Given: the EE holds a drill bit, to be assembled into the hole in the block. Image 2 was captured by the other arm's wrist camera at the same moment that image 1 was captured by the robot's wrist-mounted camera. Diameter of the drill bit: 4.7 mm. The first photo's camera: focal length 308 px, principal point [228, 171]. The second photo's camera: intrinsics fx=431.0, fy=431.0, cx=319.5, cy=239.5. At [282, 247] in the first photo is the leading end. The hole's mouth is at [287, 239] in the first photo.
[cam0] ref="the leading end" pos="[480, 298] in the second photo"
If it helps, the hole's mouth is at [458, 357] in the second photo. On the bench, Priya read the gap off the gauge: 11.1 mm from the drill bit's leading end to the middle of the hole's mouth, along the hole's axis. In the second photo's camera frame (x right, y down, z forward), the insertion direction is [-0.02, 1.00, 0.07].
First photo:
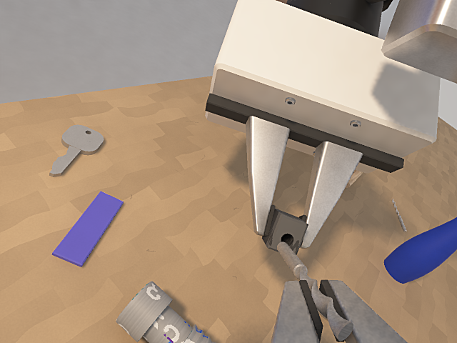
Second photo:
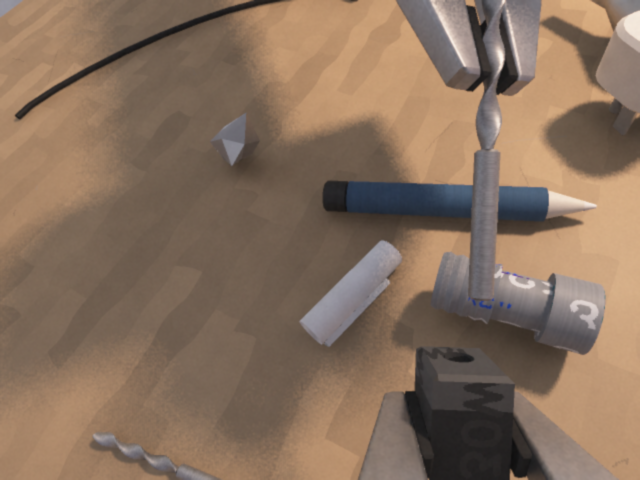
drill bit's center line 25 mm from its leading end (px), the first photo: [298, 268]
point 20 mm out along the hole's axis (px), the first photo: [299, 253]
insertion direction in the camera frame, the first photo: [-0.04, -0.04, 1.00]
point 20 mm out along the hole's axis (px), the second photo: [462, 254]
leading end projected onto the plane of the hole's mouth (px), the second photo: [477, 354]
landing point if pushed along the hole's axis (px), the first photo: [277, 240]

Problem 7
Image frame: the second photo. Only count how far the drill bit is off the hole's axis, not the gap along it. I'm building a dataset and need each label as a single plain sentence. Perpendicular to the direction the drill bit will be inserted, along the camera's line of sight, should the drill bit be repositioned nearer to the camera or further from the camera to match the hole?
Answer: It should be repositioned nearer to the camera.

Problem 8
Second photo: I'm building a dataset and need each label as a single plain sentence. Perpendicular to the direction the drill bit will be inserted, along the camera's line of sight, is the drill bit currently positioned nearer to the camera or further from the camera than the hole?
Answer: It is positioned further from the camera.

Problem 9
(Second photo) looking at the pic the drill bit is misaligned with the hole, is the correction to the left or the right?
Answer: to the left

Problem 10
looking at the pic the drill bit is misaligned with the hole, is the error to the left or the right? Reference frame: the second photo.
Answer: to the right

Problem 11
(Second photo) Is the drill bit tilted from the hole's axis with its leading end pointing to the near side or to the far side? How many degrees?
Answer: 0 degrees

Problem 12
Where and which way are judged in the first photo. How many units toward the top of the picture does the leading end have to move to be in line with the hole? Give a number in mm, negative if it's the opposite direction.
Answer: 0.1
